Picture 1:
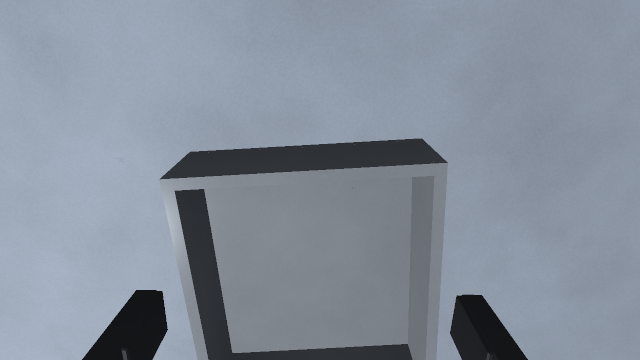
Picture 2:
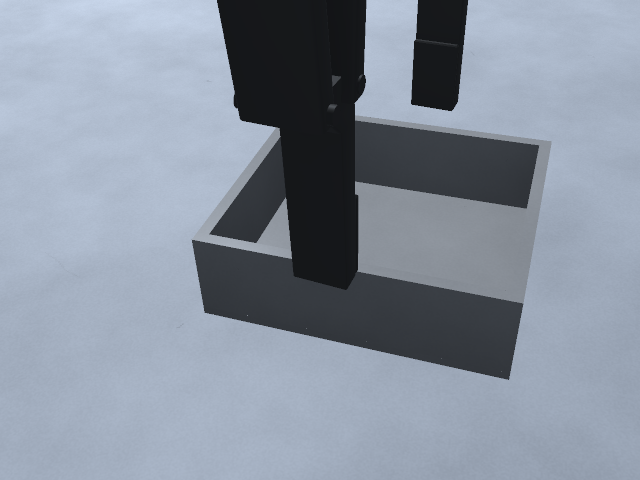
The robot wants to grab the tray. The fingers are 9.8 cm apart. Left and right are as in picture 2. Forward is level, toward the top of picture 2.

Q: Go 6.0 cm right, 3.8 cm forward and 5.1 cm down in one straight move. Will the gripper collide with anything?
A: Yes
